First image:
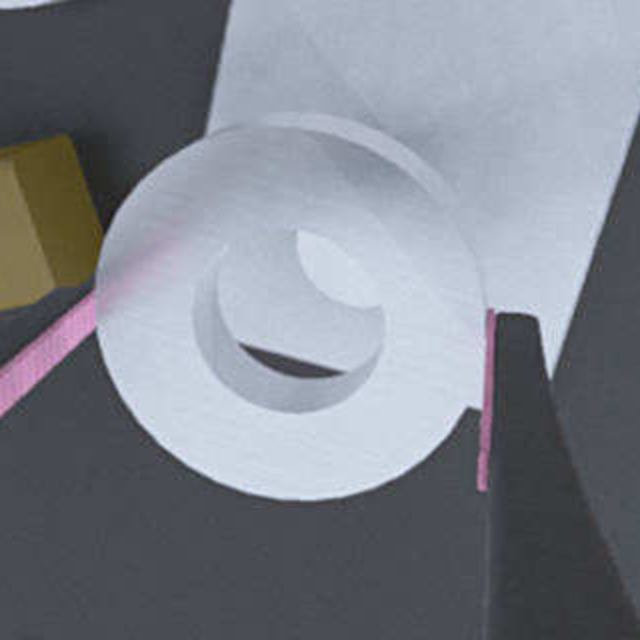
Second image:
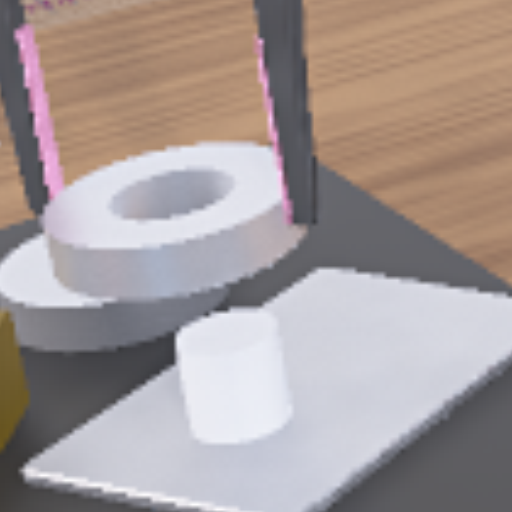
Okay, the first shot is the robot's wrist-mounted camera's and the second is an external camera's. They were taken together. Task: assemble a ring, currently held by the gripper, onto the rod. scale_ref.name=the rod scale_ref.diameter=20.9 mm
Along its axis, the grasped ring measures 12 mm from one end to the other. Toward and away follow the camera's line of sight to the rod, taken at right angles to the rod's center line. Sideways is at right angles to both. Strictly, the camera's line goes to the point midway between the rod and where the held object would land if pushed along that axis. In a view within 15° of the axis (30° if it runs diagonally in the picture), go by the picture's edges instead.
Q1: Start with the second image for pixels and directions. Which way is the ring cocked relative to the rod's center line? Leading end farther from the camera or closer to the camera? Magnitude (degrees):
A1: 0 deg
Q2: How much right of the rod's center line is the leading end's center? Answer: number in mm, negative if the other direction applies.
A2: -5.1
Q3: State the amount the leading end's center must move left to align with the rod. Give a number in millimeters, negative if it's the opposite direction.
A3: -5.1
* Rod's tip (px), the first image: (362, 244)
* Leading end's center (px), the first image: (306, 295)
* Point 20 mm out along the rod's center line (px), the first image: (343, 281)
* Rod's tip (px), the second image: (225, 332)
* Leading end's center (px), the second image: (182, 244)
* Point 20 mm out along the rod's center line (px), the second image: (210, 250)
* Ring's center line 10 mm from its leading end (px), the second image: (174, 202)
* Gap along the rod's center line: 22.0 mm
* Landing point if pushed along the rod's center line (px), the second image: (200, 335)
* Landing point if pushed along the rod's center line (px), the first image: (331, 253)
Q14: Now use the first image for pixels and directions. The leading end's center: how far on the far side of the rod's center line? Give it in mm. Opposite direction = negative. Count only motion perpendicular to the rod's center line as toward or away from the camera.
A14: 3.8
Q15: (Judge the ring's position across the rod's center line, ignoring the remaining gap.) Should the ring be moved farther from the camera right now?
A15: No
